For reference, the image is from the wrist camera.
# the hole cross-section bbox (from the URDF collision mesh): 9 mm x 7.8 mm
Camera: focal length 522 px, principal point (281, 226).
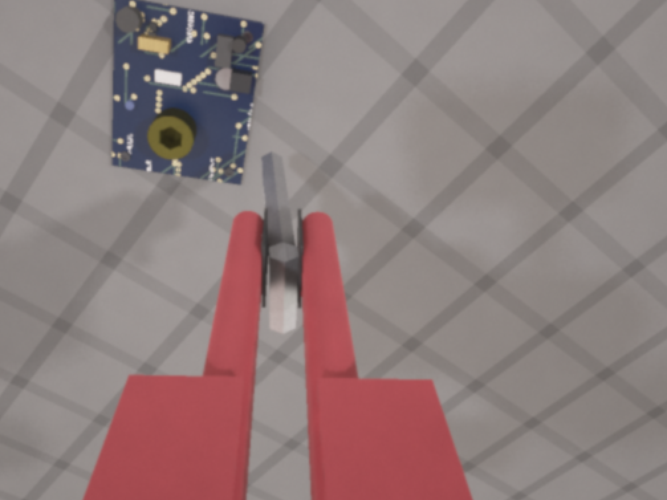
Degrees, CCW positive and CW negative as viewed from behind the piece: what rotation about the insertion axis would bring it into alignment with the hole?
-9°

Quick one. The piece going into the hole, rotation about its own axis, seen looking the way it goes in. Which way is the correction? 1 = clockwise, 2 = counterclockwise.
1

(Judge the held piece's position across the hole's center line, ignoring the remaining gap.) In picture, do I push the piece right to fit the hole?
No

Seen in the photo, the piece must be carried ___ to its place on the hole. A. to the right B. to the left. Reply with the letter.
B

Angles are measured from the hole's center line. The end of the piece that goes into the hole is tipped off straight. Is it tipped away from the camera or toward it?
toward

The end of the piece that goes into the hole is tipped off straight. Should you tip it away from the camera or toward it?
away

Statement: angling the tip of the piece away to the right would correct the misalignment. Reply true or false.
true

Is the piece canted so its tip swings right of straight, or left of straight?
Left

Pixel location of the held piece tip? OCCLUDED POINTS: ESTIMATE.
(271, 161)

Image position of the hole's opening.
(170, 139)

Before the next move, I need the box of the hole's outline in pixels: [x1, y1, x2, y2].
[159, 128, 181, 149]

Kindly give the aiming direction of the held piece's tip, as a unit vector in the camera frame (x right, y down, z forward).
[-0.07, -0.56, 0.83]

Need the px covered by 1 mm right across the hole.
2.8

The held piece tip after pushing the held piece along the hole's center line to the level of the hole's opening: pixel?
(271, 150)

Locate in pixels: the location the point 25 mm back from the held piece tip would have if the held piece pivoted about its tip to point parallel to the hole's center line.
(271, 192)

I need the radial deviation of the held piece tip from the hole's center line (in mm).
37.8
